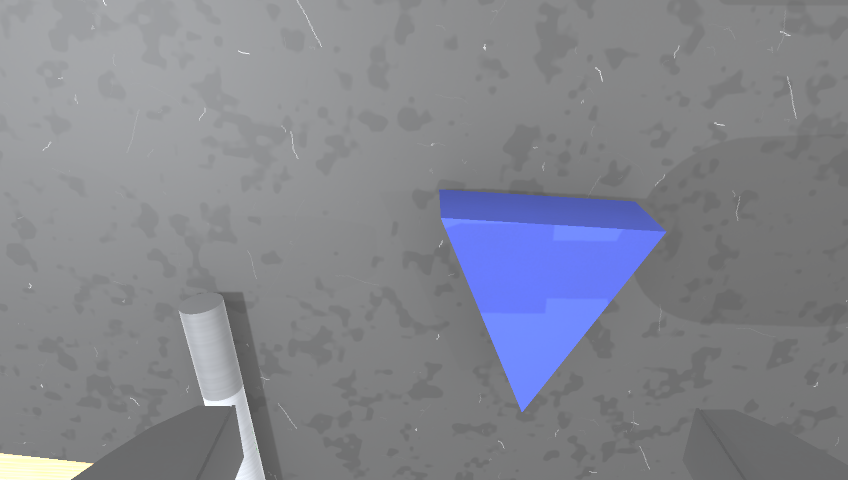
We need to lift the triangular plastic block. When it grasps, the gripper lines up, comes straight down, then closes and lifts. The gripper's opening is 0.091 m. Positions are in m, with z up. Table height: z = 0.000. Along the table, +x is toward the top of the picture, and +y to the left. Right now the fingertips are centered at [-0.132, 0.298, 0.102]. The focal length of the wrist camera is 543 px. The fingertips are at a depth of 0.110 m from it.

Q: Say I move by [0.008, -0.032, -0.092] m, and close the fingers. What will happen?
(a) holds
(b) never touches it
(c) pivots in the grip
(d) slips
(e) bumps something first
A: a
